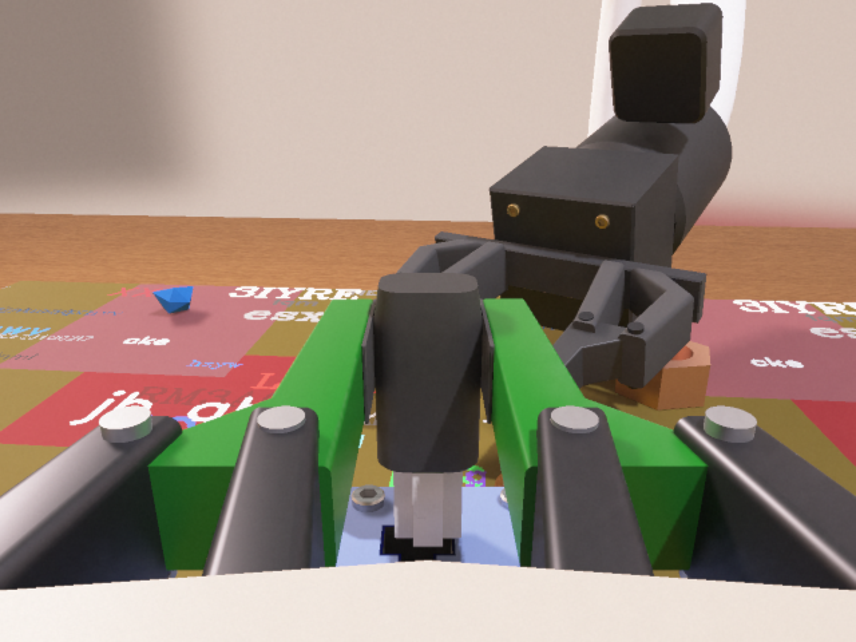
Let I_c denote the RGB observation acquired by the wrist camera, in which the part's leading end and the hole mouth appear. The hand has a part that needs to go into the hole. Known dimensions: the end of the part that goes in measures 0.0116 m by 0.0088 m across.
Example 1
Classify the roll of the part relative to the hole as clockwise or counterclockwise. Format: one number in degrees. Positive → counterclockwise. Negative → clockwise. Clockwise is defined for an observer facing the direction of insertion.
0

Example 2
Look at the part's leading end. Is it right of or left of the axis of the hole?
Right

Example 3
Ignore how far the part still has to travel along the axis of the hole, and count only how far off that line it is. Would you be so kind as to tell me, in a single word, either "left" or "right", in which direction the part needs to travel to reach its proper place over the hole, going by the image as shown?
left

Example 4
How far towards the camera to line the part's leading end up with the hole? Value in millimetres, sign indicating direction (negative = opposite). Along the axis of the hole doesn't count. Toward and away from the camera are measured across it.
0.8

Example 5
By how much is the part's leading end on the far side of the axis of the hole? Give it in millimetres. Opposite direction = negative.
0.8

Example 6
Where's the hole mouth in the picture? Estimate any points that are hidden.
[417, 539]

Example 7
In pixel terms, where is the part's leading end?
[427, 526]

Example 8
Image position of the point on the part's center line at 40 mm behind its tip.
[428, 316]

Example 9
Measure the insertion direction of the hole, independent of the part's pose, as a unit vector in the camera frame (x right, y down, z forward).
[0.00, 0.94, 0.35]

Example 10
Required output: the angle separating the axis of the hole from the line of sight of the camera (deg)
51°

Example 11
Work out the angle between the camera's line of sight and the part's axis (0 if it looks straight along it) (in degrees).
52°

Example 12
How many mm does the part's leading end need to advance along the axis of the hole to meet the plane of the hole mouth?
2.2 mm

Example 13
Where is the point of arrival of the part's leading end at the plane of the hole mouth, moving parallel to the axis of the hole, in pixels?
[427, 536]

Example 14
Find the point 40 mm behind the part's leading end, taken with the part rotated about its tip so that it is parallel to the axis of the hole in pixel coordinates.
[427, 316]

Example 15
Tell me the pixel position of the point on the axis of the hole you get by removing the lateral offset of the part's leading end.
[417, 529]
